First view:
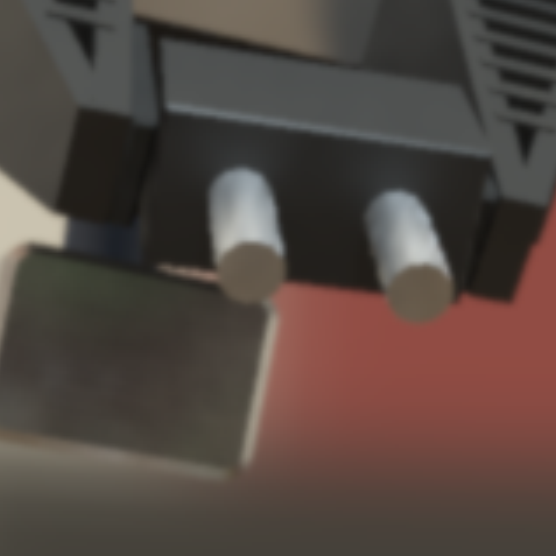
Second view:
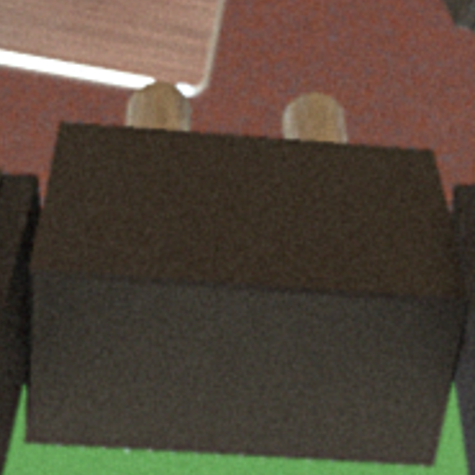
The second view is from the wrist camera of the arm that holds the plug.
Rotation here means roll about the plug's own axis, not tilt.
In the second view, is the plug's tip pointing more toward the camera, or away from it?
Away

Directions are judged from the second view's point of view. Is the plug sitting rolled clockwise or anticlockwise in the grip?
Clockwise
